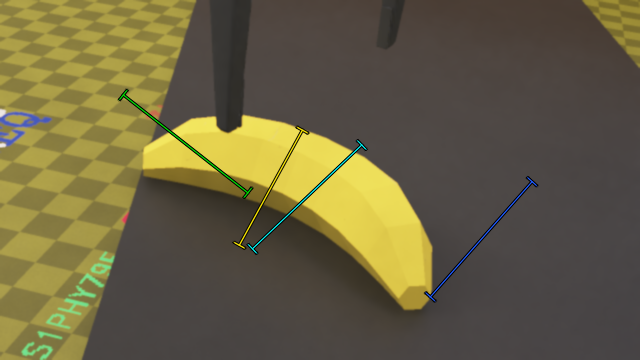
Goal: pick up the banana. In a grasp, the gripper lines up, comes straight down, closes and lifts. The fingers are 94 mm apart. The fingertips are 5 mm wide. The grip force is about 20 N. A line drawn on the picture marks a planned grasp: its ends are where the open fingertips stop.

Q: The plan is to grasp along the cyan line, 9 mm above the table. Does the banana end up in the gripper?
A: Yes
